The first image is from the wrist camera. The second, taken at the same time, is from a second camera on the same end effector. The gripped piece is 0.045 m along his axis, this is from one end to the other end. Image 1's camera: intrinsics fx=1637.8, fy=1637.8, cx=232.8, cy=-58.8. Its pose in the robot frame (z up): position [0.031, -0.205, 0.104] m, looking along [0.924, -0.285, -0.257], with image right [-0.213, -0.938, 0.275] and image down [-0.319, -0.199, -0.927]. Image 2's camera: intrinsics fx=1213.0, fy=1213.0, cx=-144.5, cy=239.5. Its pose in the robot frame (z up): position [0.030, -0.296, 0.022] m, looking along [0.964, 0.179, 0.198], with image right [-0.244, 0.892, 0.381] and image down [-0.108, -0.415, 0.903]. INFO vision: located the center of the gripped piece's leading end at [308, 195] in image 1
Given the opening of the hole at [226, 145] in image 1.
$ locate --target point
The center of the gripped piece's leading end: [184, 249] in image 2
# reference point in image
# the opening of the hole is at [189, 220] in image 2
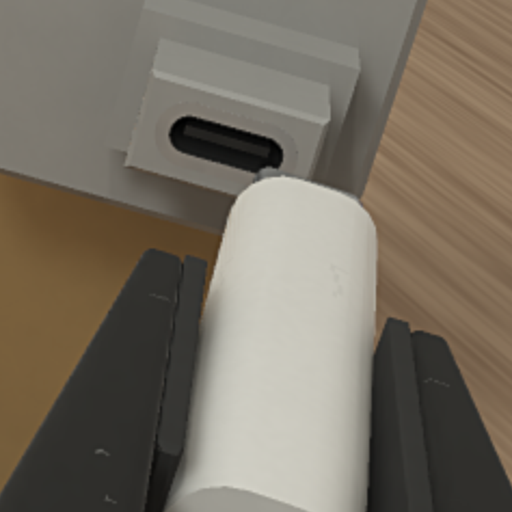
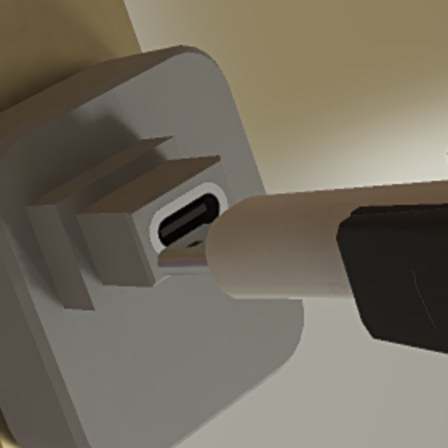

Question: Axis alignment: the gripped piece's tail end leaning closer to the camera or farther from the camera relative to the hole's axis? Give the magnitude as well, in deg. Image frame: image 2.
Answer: 3.3° farther
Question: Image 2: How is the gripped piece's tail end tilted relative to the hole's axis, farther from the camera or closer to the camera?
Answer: farther
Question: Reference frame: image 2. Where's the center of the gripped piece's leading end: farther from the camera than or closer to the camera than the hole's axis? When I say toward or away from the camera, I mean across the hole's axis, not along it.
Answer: closer
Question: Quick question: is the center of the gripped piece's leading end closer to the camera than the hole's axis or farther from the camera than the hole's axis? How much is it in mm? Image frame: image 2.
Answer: 5.8 mm closer
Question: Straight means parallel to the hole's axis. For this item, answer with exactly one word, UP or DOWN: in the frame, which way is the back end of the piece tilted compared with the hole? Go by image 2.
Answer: UP
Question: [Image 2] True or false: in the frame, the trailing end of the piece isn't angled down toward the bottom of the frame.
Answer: True
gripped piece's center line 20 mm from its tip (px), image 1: [288, 322]
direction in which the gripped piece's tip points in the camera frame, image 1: [0.10, -0.24, 0.97]
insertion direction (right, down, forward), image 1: [0.04, -0.26, 0.97]
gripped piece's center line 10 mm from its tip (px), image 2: [270, 246]
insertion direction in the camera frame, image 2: [-0.47, 0.00, 0.88]
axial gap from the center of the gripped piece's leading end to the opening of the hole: 5.4 mm
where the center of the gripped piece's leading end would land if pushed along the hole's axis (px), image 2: [145, 249]
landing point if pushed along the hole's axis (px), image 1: [308, 166]
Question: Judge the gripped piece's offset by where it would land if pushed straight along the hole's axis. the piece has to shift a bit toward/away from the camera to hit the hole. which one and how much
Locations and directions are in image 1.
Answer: toward, 1.3 mm
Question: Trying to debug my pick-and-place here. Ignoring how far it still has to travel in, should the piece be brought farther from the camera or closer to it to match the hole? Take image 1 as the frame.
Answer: Closer
